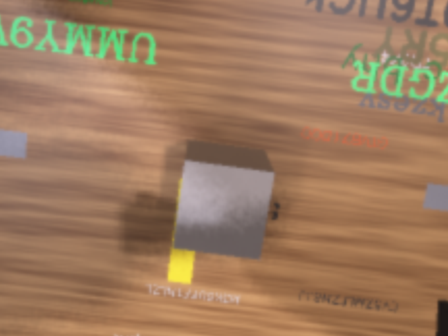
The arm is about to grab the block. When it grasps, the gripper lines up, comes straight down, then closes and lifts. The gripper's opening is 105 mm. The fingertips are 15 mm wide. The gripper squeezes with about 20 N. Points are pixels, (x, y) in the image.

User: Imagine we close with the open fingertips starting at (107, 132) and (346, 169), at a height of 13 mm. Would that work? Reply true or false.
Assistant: true
